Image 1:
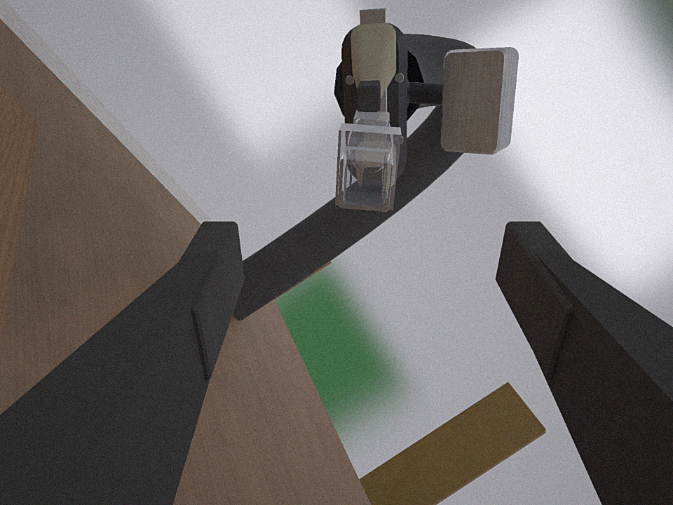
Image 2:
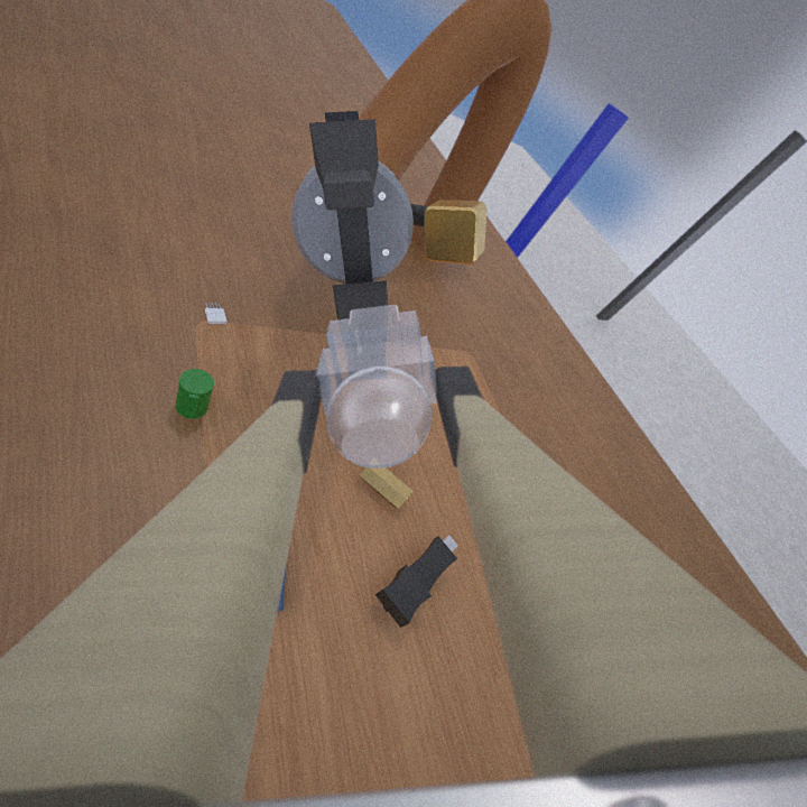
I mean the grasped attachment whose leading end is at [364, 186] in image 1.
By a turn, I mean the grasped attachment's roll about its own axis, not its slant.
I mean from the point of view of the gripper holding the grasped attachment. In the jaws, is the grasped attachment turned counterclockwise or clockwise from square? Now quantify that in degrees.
Counterclockwise, 6.2 degrees
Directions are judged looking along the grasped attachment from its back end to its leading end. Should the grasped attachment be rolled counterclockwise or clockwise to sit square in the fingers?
Clockwise
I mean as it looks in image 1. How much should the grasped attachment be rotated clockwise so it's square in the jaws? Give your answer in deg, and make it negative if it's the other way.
-6.2
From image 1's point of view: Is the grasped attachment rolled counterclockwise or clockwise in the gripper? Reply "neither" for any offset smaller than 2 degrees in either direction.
Clockwise
